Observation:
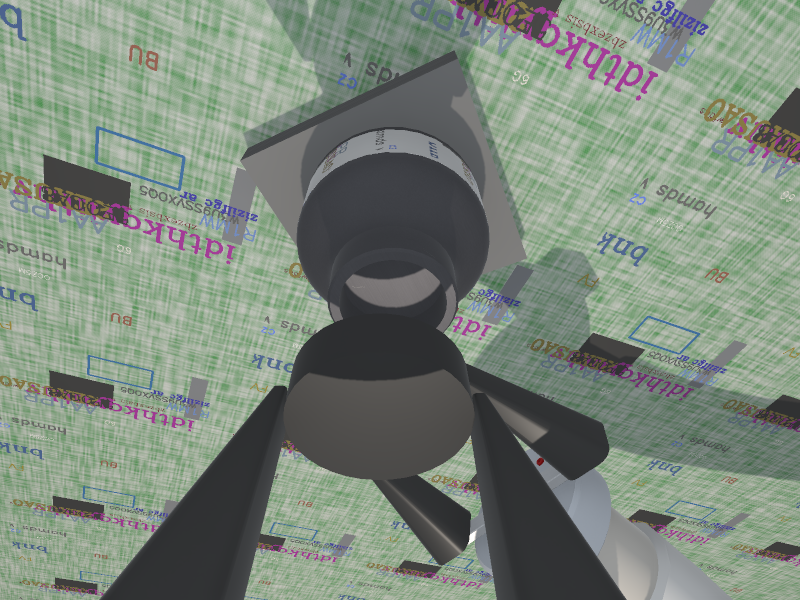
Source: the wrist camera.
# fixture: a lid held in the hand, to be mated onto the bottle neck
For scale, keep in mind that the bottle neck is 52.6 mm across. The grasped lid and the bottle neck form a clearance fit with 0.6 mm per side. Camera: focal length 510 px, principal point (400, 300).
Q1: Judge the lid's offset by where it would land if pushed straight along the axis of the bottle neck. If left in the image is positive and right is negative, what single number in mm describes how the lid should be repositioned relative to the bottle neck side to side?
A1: -4.2 mm

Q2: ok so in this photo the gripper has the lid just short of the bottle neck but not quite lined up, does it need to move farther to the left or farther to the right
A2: farther to the right

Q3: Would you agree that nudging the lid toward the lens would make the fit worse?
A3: Yes

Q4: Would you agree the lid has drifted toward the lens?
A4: Yes

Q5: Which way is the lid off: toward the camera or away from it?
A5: Toward the camera, 1.6 mm.
